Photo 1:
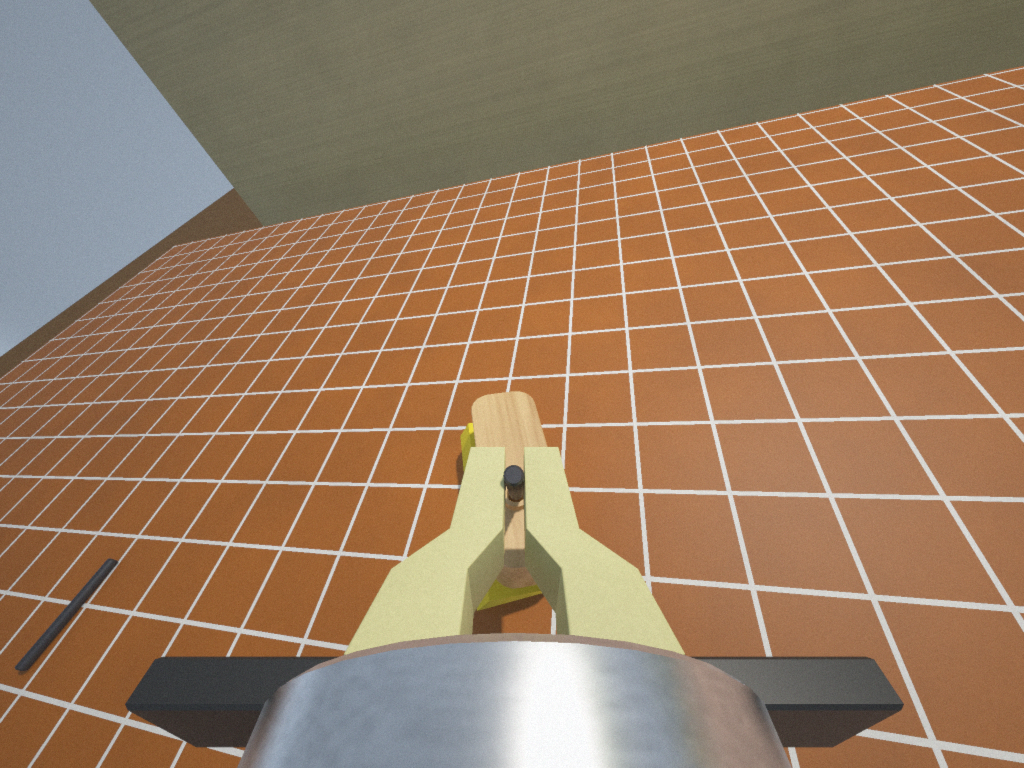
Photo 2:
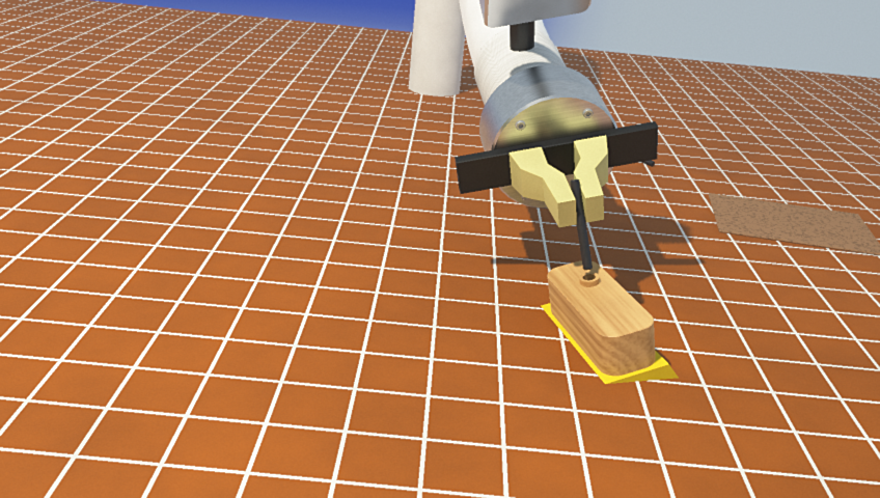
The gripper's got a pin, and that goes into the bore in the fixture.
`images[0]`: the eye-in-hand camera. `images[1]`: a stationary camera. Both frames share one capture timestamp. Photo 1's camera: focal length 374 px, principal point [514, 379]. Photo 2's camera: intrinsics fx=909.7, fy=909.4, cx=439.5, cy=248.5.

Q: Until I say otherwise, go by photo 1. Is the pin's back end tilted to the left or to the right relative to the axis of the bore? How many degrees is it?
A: left, 0.7°
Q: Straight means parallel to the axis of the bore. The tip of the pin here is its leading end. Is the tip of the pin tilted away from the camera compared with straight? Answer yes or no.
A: yes
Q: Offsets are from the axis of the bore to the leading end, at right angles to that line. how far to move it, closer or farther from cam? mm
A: farther, 1.5 mm
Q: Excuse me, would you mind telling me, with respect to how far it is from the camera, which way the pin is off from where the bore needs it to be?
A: Too near the camera
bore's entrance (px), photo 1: [516, 493]
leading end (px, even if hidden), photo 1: [516, 492]
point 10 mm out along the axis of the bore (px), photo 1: [516, 477]
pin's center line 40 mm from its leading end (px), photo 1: [513, 476]
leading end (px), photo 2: [588, 269]
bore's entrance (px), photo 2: [589, 277]
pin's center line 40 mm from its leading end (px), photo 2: [575, 185]
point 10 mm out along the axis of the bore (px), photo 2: [587, 258]
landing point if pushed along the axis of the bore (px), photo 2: [588, 275]
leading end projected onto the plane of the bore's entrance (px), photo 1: [515, 497]
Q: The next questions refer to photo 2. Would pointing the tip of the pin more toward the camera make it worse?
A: Yes
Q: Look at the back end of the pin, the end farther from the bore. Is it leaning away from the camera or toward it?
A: Away
